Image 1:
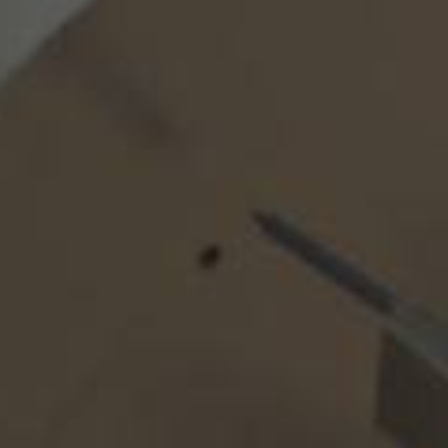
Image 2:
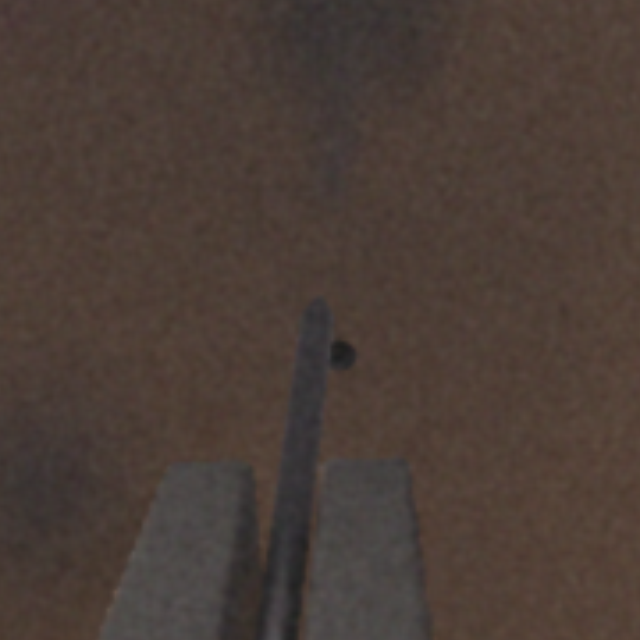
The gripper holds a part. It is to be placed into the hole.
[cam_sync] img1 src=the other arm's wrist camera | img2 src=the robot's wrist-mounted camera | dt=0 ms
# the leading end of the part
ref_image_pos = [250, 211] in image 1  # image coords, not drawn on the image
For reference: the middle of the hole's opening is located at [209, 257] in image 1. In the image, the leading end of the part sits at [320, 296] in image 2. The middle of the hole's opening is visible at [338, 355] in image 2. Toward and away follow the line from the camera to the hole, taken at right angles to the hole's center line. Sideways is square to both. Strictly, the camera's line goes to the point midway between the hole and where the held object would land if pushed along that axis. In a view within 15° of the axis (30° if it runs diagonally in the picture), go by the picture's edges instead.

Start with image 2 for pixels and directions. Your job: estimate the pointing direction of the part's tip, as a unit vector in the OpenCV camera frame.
[-0.02, -0.48, 0.88]
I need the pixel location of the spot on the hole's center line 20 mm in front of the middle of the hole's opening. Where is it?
[320, 550]
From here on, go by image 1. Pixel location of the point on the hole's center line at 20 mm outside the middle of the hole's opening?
[347, 376]
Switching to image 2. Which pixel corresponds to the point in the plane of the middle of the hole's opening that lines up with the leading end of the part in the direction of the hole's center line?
[324, 252]
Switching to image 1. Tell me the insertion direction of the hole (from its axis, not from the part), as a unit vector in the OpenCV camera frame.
[-0.60, -0.56, 0.57]
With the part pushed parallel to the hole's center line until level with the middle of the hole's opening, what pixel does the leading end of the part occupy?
[214, 181]
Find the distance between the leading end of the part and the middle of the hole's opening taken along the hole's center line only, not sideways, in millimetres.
5.2
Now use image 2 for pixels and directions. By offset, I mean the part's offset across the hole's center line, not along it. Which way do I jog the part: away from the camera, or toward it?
away
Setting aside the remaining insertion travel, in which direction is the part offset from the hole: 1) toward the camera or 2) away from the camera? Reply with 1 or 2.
1
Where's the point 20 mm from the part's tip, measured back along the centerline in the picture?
[298, 468]
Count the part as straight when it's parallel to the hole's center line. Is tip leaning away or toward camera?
away
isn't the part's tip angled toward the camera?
no
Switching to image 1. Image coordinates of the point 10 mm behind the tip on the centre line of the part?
[322, 260]
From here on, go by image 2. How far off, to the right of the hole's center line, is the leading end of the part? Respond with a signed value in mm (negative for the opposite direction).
-1.5
